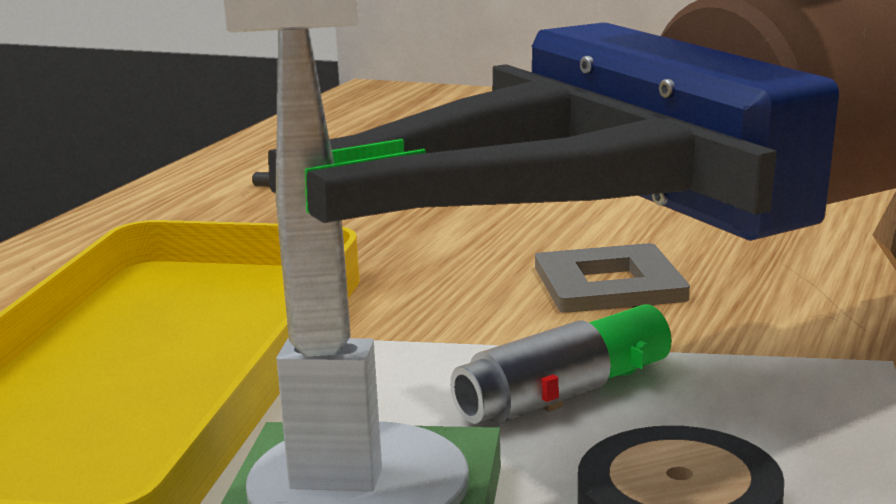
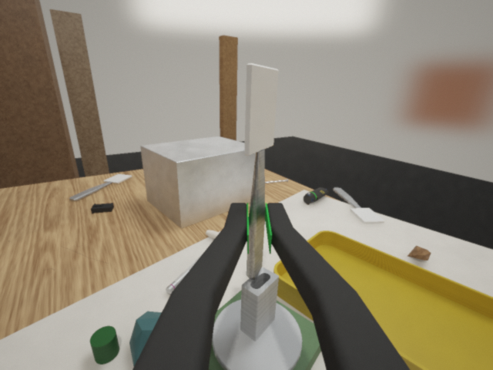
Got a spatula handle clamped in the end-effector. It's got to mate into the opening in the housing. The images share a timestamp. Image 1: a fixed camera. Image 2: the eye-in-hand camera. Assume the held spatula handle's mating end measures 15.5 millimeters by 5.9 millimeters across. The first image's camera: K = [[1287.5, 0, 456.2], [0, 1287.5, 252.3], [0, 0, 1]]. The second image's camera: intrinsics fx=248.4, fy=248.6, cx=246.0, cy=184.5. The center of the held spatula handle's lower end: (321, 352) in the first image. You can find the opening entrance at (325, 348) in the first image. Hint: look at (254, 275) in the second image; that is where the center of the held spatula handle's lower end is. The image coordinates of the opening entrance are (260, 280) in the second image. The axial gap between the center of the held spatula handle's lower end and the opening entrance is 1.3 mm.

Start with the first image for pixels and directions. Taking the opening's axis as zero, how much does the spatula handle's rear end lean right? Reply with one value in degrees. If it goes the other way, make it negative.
0
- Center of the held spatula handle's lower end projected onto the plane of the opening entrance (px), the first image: (321, 357)
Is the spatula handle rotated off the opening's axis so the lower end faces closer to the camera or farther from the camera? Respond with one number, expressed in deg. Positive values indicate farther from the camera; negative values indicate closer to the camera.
0
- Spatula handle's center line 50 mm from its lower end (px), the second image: (257, 204)
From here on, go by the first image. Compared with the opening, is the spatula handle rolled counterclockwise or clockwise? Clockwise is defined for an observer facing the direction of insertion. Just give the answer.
Counterclockwise
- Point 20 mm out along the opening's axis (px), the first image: (319, 275)
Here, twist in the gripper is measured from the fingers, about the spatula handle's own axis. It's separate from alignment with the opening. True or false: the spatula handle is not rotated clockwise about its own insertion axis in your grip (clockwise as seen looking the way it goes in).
False
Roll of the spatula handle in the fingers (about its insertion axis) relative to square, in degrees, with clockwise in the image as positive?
29°
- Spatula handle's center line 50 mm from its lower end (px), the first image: (304, 161)
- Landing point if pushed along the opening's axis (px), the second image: (254, 276)
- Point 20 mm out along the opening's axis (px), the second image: (262, 254)
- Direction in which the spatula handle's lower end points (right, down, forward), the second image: [-0.03, 0.93, 0.35]
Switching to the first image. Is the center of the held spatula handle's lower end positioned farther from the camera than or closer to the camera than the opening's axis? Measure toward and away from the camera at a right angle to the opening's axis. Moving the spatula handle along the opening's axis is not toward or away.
Closer
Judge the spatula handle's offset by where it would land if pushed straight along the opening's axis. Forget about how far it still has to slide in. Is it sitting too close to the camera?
Yes
